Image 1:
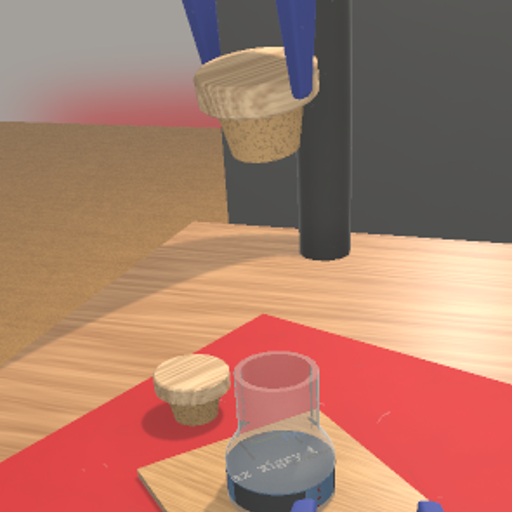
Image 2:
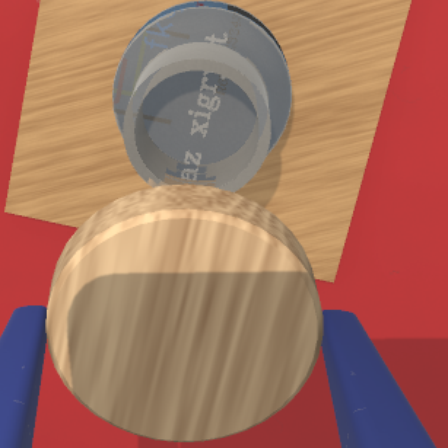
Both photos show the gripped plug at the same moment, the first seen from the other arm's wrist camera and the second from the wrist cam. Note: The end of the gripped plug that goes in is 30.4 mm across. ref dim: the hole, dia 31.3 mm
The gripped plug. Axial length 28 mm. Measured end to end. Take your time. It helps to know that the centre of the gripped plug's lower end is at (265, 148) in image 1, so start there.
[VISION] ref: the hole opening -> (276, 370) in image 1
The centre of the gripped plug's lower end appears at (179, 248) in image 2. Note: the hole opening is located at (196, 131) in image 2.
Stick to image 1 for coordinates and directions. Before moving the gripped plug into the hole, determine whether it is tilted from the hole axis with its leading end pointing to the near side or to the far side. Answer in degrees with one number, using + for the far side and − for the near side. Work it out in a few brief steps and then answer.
If it were straight, the gripped plug would be seen about 78° from end-on
It's seen about 69° from end-on
Its back end leans 78 - 69 = 9° to the near side, so its leading end points to the far side
Answer: 9
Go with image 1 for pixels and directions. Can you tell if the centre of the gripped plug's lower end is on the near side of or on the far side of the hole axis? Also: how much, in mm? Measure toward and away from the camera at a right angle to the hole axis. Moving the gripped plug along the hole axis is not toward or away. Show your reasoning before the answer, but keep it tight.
Image 1: leading end at (265, 148), hole at (276, 370)
Image 2: leading end at (179, 248), hole at (196, 131)
Let g be the gap along the axis, d the offset away from image 1's camera, and s the offset to the right in image 1
s ≈ -0.1 mm
In image 1 it looks 80.9 mm out along the axis: 0.88 g + 0.48 d = 80.9
In image 2 it looks 0.0 mm across the axis (right is positive): -0.84 d + 0.54 s = 0.0
Solving: g = 92.0 mm, d = -0.1 mm
Answer: Near side, 0.1 mm
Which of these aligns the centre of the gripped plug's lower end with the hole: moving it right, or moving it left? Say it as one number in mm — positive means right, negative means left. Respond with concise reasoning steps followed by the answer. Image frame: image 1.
Leading end at (265, 148), hole at (276, 370)
Gap along the axis ≈ 92.0 mm
Pushed straight in, it lands at (275, 370)
Its miss has a component of 0.3 px left
Scale that way ≈ 2.3 px/mm
Offset = 0.3 / 2.3 = 0.1 mm
Answer: 0.1
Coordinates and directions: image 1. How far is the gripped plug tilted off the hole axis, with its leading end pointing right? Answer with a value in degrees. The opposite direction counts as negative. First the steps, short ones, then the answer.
Leading end at (265, 148)
20 mm back along its center line: (258, 91)
If it were straight, that would be at (263, 88)
The difference has a component of 5.1 px left
At about 2.87 px/mm, that's 5.1 / 2.87 = 1.8 mm
Its back end leans asin(1.8 / 20) = 5° that way, so its leading end points right
Answer: 5
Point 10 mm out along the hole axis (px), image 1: (275, 349)
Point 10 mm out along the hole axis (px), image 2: (195, 140)
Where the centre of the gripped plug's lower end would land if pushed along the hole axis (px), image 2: (196, 132)
